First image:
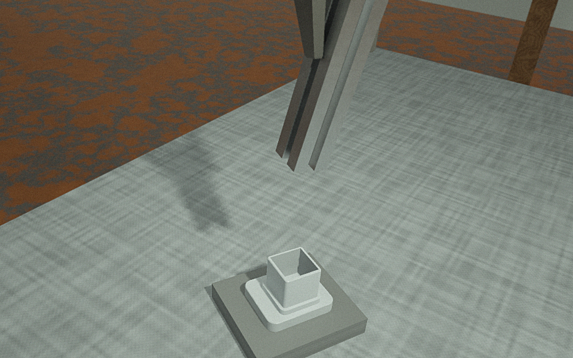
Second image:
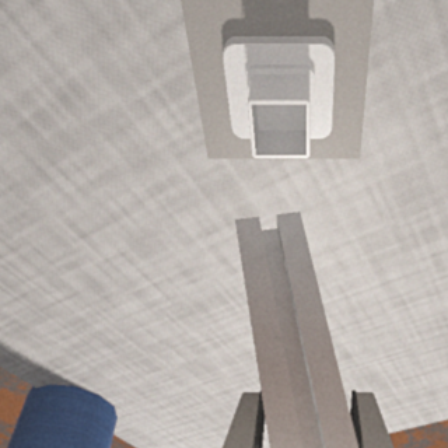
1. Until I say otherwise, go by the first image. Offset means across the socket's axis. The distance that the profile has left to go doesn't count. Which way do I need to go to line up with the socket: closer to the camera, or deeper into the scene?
Closer to the camera.
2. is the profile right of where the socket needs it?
no
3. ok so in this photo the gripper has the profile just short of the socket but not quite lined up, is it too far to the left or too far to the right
too far to the left
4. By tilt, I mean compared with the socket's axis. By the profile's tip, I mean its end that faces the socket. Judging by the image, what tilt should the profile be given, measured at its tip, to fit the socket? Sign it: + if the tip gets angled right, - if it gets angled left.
11.5°
